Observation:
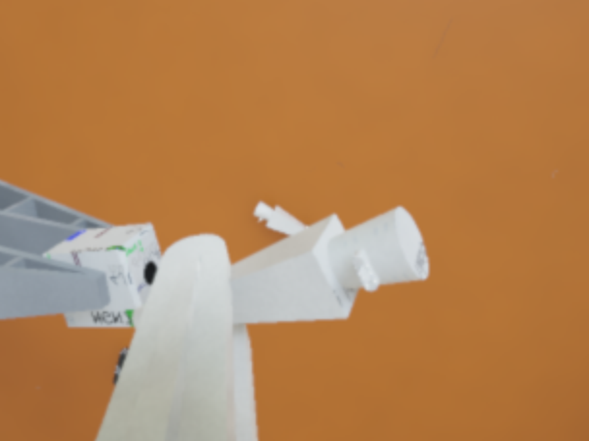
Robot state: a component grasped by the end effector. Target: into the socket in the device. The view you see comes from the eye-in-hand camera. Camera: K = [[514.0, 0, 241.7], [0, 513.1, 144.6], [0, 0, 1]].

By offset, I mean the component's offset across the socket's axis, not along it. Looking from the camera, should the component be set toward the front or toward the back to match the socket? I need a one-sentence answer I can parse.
It should be set toward the back.
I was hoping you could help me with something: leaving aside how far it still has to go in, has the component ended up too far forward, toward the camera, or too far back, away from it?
forward
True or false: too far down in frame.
True
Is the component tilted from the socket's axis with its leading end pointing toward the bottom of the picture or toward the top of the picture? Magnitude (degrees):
11 deg down
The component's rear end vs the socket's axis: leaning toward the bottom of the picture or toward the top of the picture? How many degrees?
11 deg up
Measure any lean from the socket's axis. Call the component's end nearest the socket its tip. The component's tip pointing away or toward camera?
away
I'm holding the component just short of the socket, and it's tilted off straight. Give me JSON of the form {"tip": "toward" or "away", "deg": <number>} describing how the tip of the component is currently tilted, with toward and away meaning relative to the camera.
{"tip": "away", "deg": 9}
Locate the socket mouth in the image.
[151, 273]
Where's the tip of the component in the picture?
[141, 319]
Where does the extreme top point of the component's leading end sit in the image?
[139, 306]
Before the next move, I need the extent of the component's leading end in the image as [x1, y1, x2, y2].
[131, 306, 150, 332]
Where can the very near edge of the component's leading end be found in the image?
[131, 320]
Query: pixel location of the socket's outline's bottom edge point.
[150, 285]
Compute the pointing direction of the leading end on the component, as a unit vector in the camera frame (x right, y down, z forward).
[-0.79, 0.36, 0.50]
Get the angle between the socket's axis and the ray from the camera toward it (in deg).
53
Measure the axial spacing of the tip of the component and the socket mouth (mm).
7
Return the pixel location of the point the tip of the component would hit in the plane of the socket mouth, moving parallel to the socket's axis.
[114, 319]
